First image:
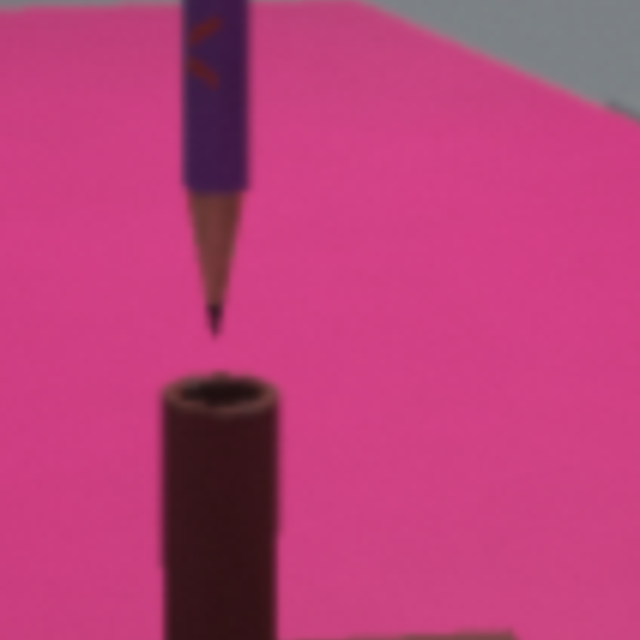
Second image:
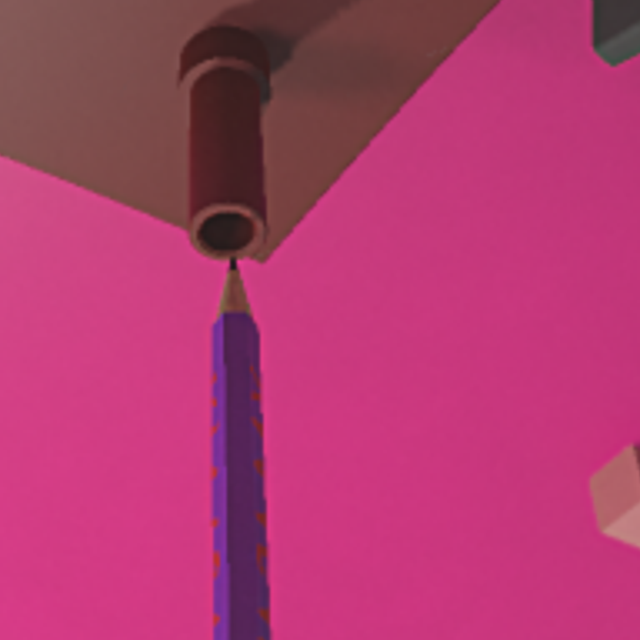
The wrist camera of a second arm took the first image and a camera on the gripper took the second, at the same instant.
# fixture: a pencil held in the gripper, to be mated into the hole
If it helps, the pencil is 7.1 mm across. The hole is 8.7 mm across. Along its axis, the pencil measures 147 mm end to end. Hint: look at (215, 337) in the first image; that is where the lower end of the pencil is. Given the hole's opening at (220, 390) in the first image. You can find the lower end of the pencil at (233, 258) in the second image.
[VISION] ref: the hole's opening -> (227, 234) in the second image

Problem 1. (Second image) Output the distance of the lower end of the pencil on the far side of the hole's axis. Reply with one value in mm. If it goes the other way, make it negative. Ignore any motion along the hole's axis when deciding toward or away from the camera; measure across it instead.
0
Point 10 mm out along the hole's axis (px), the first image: (220, 297)
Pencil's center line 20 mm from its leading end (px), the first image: (215, 141)
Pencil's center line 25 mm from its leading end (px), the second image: (236, 373)
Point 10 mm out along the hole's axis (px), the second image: (228, 276)
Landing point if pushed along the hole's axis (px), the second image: (232, 234)
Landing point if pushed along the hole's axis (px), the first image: (214, 391)
